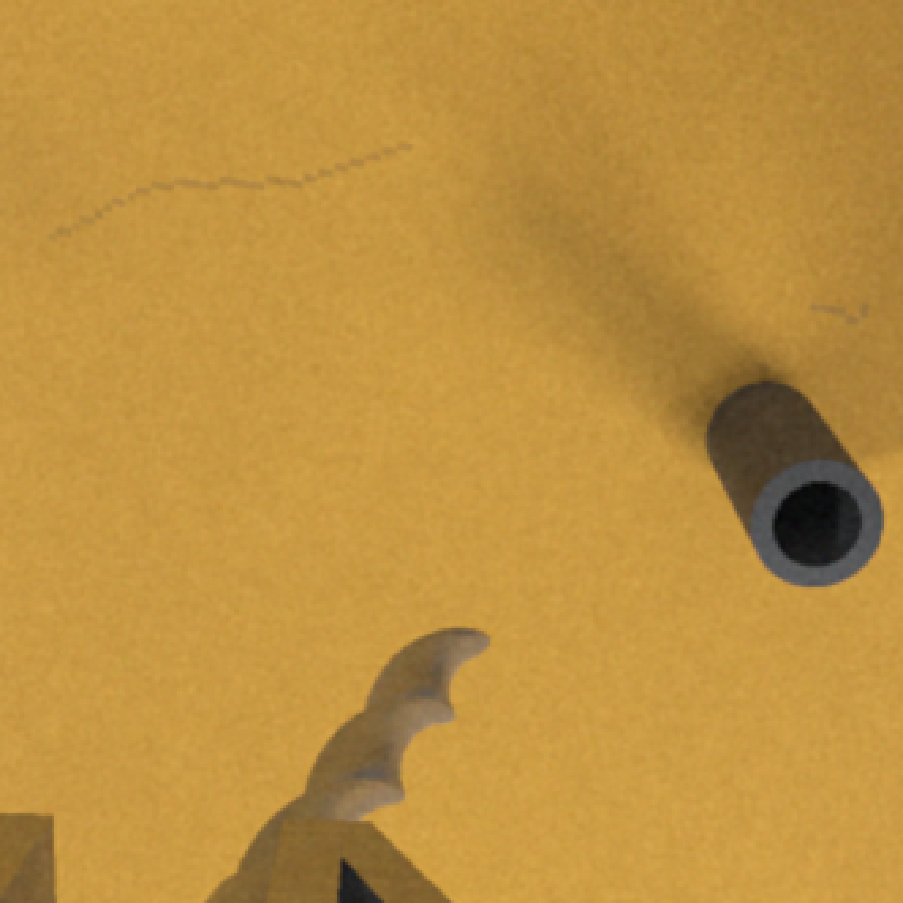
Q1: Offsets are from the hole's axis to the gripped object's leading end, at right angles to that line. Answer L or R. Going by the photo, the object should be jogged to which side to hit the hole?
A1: R
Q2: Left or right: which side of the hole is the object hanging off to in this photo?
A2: left
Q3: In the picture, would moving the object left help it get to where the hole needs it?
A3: No
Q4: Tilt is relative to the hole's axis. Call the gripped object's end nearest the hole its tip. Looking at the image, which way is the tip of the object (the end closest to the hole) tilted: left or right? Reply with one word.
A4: right
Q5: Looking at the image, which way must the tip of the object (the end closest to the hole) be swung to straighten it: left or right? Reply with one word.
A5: left
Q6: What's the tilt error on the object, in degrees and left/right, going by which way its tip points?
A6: 12° right
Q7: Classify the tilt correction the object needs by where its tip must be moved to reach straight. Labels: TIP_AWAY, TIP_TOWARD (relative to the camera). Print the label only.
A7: TIP_TOWARD
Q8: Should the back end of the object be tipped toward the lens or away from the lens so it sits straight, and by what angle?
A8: Away from the lens, 6°
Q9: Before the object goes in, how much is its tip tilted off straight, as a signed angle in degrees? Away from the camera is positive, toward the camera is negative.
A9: +6°
